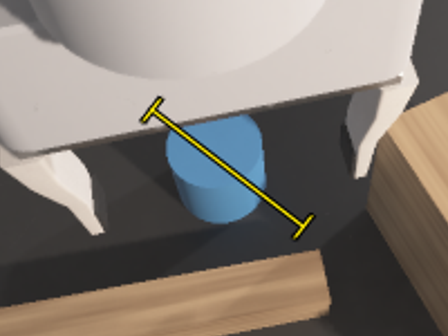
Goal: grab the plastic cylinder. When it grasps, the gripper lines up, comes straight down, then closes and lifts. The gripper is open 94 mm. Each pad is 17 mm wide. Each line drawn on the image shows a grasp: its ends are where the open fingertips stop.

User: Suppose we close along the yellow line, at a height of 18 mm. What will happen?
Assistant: It's held firmly, and lifts cleanly.
